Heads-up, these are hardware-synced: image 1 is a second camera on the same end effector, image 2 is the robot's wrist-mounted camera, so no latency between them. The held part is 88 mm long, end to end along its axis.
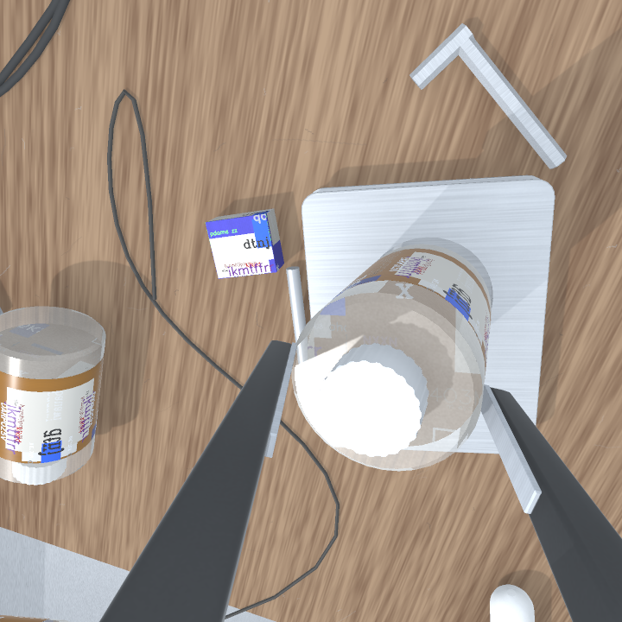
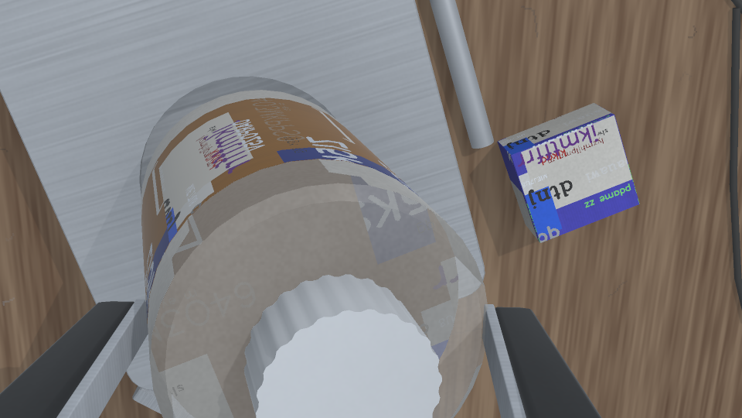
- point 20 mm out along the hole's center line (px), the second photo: (246, 210)
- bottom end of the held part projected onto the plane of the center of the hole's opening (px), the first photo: (421, 298)
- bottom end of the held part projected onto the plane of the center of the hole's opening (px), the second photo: (259, 184)

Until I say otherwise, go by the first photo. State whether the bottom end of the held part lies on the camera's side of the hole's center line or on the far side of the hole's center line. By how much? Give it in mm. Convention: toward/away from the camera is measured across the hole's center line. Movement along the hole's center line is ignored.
0.8 mm to the camera's side

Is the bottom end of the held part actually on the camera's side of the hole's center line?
yes
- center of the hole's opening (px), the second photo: (250, 184)

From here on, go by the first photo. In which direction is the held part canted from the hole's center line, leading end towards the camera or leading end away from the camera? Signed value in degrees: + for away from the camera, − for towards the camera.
3.8

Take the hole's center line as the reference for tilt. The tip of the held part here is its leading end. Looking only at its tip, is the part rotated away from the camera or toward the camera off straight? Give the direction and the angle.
Away from the camera, 3.8°
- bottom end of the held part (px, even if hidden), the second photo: (257, 200)
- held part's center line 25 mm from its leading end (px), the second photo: (275, 237)
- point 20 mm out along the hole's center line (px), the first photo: (428, 316)

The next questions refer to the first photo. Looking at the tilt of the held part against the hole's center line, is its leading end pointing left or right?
right

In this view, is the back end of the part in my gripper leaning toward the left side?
Yes
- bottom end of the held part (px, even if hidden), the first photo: (422, 308)

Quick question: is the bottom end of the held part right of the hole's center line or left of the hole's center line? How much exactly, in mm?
2.0 mm left

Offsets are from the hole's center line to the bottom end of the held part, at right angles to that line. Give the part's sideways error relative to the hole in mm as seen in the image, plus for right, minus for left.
-2.0 mm
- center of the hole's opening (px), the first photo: (426, 299)
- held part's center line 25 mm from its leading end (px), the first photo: (411, 328)

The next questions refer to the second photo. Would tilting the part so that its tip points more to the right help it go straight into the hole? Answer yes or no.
yes
